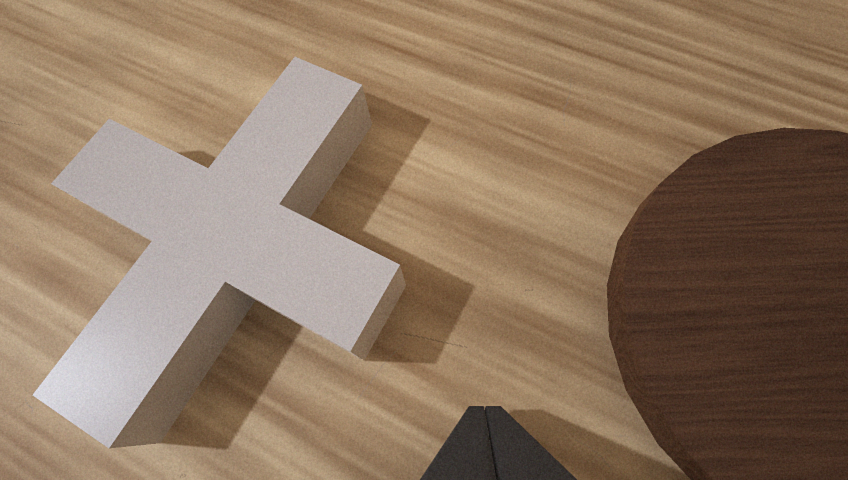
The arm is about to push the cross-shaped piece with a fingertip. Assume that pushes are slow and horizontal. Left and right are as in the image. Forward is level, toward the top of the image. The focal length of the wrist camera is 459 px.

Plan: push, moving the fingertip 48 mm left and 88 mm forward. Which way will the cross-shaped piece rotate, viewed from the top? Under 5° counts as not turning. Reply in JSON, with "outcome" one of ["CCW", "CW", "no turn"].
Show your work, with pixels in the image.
The push goes from [484, 433] to [325, 143].
In the image, it goes mostly up.
The center of mass is at [232, 235]. Projected to the push's height, it's at [237, 240].
The push's line passes right of the center of mass.
Pushing up, right of the center of mass, turns it counterclockwise.
Answer: {"outcome": "CCW"}

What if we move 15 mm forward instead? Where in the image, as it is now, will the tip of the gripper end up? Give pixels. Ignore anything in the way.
[481, 374]

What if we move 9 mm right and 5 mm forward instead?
[518, 413]

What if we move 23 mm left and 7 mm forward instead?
[395, 403]
